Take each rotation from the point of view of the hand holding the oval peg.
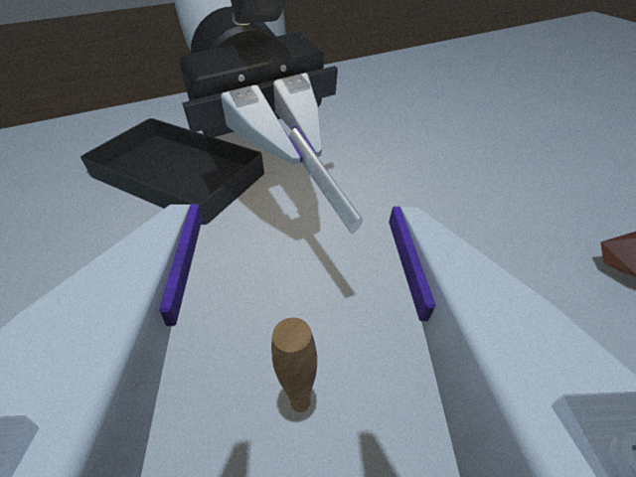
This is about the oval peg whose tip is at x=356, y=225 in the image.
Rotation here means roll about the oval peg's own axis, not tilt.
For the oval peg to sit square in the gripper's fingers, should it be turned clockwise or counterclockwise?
clockwise
